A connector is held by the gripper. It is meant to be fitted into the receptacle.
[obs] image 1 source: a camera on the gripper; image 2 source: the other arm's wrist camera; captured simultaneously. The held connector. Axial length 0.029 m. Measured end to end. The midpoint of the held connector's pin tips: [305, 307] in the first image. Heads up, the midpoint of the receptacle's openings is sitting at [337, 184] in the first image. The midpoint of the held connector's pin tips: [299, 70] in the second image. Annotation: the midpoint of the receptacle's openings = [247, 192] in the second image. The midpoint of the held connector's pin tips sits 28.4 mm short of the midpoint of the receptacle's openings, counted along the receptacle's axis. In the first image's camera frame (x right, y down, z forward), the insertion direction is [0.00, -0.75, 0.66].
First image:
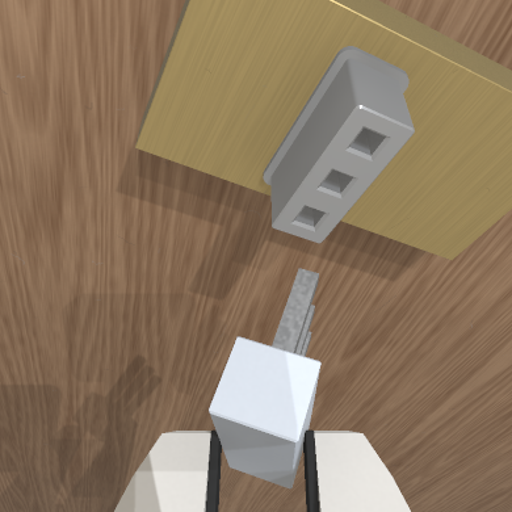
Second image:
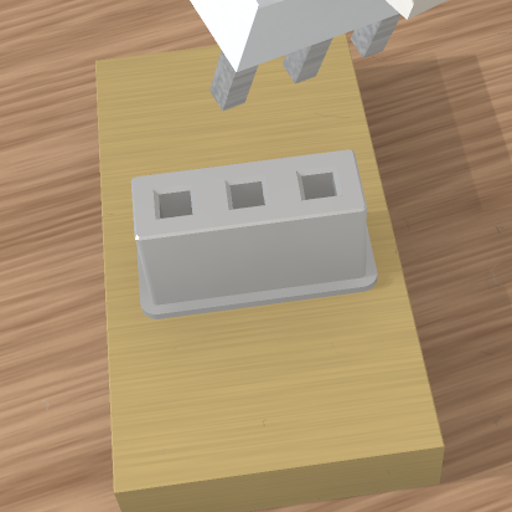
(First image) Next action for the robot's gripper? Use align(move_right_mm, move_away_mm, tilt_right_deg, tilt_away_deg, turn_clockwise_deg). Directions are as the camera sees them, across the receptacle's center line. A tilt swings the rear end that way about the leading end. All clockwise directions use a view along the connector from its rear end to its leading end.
align(8.9, -5.2, 20, -5, 26)
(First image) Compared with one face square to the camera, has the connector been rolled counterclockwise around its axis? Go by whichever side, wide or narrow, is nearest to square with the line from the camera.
Yes
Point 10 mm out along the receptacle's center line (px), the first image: [341, 216]
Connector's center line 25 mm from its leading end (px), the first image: [264, 433]
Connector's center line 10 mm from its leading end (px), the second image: [318, 24]
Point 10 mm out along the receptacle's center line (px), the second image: [241, 148]
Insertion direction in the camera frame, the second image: [0.04, 0.55, 0.83]
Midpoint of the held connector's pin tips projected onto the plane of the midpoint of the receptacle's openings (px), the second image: [306, 205]
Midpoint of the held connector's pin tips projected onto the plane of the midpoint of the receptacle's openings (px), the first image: [298, 205]
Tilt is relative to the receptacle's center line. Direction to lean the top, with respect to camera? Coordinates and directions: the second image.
Away from the camera.
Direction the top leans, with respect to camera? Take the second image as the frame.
Toward the camera.
